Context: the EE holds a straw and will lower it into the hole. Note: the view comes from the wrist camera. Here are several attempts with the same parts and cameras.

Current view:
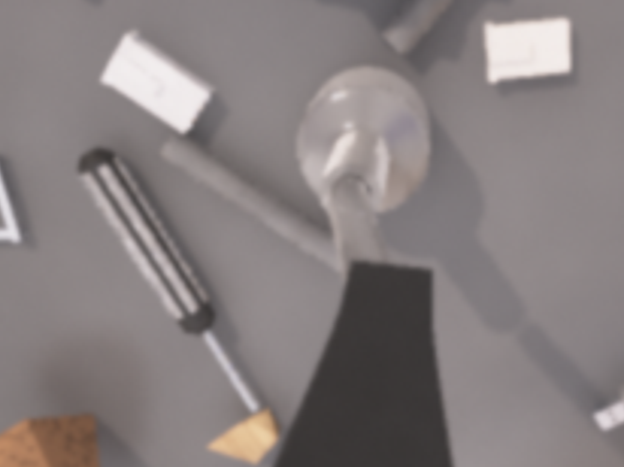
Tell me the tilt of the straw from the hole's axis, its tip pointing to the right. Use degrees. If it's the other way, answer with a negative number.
-11

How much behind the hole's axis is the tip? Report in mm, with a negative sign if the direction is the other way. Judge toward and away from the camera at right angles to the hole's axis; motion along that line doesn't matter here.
-3.9
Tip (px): (346, 195)
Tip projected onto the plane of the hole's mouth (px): (351, 179)

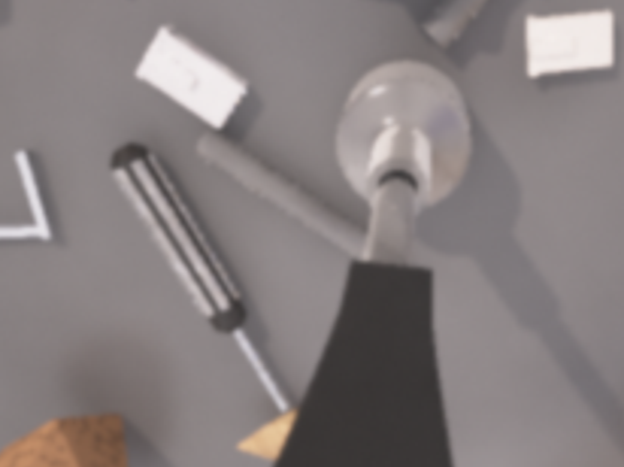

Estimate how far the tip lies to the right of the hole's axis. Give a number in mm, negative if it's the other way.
0.0

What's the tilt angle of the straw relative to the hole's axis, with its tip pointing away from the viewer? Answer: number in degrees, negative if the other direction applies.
0

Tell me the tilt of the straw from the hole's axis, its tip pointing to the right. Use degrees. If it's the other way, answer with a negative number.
0

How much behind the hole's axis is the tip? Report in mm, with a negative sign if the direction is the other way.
0.0
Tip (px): (396, 199)
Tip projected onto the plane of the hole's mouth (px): (397, 189)

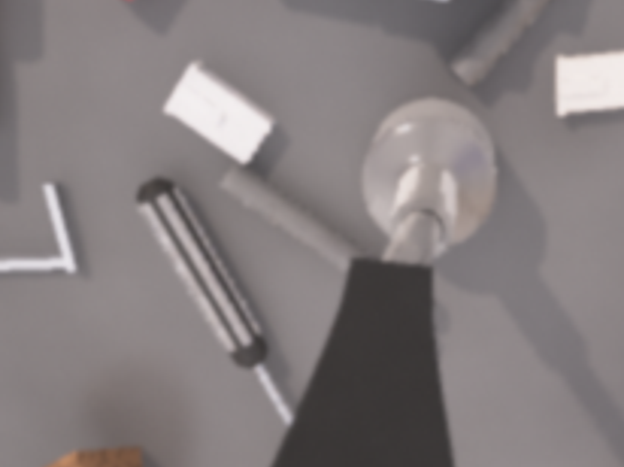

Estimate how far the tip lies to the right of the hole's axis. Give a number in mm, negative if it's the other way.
-0.2

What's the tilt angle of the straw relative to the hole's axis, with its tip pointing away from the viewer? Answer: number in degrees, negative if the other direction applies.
4

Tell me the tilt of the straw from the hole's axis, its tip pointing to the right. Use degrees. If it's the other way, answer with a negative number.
5

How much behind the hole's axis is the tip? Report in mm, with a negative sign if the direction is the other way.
0.1
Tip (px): (421, 230)
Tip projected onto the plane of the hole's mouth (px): (421, 229)
